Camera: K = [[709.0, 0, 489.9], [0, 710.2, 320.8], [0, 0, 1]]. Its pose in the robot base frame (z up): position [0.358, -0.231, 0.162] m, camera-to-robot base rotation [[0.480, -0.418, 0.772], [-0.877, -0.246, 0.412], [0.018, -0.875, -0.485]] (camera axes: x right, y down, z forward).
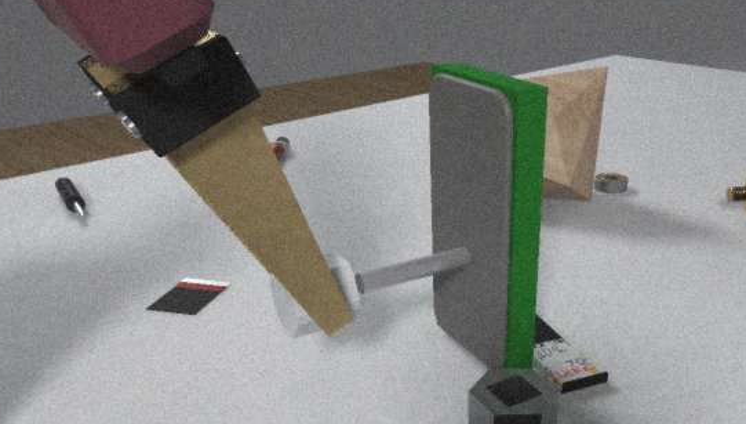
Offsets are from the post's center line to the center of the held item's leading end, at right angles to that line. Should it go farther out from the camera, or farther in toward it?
Farther in toward the camera, 2.2 mm.
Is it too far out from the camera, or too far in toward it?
Too far out from the camera, 2.2 mm.
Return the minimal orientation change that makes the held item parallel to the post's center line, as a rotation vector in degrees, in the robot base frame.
[0, 0, 0]
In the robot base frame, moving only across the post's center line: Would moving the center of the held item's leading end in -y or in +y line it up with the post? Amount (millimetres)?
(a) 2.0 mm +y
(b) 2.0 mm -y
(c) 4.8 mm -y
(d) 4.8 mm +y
b
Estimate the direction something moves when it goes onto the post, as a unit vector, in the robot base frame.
[0.89, -0.45, 0.00]
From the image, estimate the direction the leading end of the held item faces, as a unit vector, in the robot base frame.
[0.89, -0.45, 0.00]
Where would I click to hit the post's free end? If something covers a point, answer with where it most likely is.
(359, 283)
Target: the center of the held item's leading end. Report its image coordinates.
(345, 286)
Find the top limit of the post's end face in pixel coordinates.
(357, 273)
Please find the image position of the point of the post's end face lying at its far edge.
(356, 284)
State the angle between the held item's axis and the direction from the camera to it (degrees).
70
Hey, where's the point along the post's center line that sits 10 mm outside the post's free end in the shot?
(334, 290)
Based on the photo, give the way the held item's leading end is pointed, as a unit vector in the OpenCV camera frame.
[0.82, -0.26, 0.51]
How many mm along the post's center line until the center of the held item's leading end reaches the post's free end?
5.0 mm
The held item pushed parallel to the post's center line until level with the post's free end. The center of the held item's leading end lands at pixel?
(357, 283)
